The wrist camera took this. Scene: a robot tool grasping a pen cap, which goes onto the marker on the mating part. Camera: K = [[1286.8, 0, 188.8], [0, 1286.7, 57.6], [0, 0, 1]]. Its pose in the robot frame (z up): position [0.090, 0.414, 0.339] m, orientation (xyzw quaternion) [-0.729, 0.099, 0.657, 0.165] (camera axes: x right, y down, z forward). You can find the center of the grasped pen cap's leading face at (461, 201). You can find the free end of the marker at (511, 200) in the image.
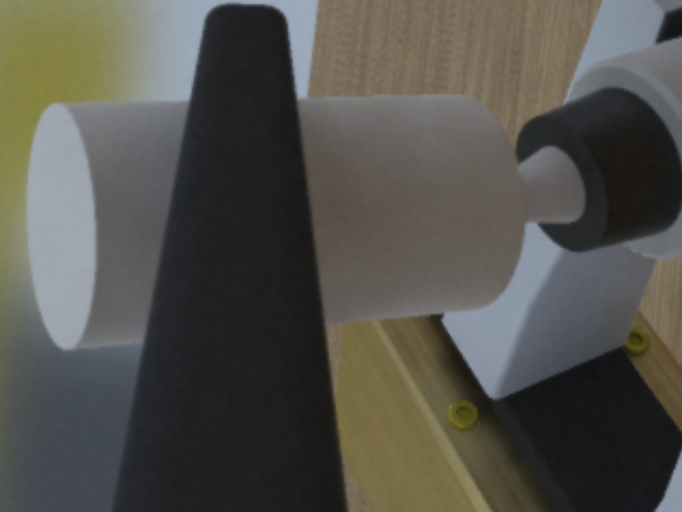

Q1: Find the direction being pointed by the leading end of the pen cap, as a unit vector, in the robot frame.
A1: [-0.24, 0.21, -0.95]
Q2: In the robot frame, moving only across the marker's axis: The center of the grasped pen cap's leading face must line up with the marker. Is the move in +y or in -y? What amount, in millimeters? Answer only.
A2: 0.7 mm -y
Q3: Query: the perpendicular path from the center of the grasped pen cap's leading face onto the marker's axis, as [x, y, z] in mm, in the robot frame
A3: [-6.1, -0.7, 0.5]
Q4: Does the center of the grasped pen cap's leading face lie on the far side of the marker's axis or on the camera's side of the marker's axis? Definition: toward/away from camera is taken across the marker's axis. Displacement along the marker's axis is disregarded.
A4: camera's side
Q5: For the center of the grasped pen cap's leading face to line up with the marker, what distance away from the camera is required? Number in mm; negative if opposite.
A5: 6.1
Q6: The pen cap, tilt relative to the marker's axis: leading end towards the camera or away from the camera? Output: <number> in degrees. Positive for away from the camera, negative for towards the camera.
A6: 5
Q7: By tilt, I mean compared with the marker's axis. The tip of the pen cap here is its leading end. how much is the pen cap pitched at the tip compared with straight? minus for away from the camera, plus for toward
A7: -5°
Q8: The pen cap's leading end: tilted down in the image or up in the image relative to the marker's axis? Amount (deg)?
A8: 12° down
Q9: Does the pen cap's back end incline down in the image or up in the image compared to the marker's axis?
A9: up
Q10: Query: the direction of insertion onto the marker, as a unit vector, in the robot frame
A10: [-0.13, 0.41, -0.90]
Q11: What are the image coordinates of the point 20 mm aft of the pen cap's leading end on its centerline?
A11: (255, 213)
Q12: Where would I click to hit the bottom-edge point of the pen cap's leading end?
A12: (480, 309)
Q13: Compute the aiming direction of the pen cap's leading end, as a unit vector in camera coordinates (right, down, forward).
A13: [0.93, -0.01, 0.38]
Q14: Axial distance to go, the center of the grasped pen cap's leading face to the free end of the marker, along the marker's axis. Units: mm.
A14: 8.5 mm
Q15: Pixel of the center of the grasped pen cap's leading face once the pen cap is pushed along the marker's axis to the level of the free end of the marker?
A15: (540, 175)
